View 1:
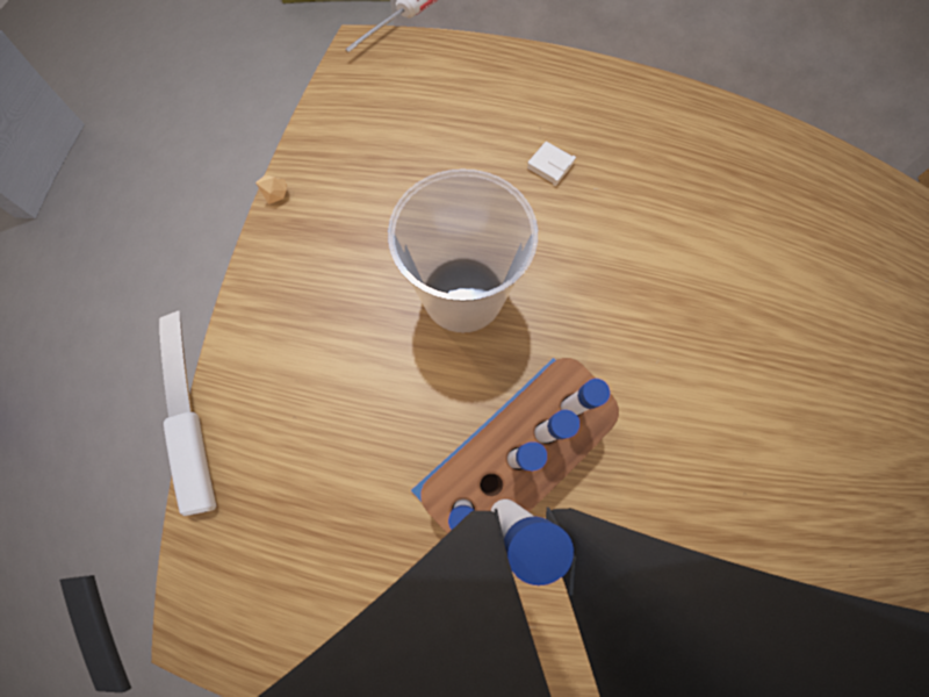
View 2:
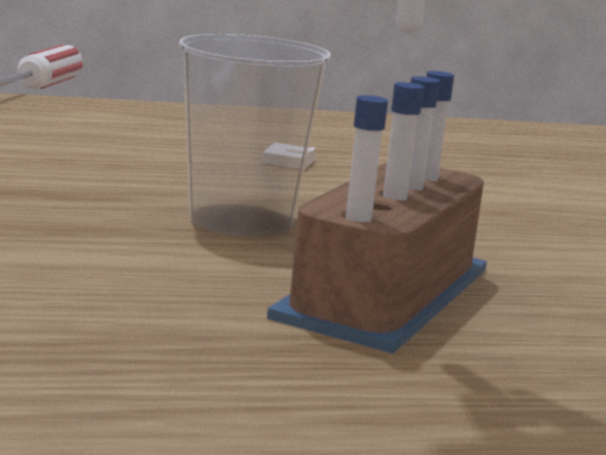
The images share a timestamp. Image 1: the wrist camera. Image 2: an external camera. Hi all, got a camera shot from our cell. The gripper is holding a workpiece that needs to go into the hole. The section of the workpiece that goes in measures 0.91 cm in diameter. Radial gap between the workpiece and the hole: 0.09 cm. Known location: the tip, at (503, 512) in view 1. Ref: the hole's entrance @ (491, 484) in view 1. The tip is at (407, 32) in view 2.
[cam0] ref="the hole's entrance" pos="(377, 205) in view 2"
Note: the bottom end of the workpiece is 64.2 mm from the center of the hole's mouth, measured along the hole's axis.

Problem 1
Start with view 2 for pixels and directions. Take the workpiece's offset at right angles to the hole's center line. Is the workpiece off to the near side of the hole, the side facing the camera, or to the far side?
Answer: near
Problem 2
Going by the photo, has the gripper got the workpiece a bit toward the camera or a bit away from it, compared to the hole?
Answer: A bit toward the camera, 5.9 mm.
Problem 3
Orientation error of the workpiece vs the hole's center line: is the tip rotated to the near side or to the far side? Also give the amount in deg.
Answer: 0°
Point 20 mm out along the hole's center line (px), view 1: (494, 486)
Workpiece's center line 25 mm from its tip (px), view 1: (511, 521)
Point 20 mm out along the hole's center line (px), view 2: (384, 152)
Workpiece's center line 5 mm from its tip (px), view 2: (409, 17)
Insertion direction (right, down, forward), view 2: [-0.09, 0.95, 0.30]
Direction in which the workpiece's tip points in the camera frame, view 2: [-0.09, 0.95, 0.31]
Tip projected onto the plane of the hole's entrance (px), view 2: (386, 210)
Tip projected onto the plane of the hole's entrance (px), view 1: (492, 499)
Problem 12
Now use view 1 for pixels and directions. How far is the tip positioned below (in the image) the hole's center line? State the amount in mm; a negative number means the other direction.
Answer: 6.7
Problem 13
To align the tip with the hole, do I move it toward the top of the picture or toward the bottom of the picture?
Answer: Up
